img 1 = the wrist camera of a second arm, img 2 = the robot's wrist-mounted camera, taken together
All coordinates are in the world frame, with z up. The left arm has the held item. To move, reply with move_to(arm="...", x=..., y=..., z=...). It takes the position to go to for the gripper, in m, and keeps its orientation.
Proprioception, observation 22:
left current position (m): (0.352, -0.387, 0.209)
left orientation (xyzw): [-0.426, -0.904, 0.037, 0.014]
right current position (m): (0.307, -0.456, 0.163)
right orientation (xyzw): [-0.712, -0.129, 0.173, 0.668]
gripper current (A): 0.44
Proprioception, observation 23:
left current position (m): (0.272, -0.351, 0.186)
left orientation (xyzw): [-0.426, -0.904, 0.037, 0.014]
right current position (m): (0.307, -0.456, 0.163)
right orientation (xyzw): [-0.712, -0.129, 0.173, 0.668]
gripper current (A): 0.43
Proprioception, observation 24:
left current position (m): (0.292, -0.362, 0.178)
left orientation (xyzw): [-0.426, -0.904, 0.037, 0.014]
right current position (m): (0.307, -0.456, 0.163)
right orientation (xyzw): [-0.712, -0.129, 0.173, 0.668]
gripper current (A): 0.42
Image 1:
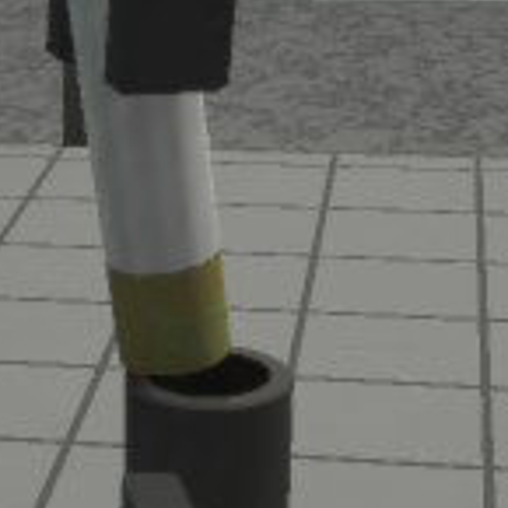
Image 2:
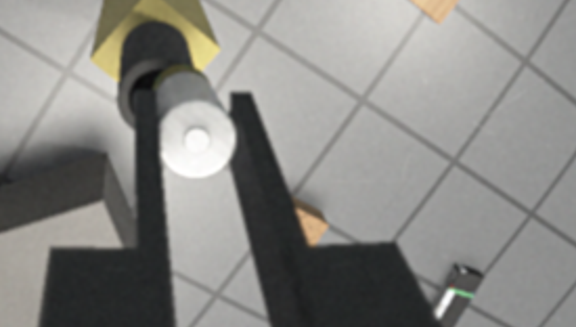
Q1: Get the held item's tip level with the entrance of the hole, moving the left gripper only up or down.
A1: move_to(arm="left", x=0.292, y=-0.362, z=0.177)
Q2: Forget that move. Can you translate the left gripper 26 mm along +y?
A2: move_to(arm="left", x=0.292, y=-0.336, z=0.178)
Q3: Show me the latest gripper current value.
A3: 0.42 A
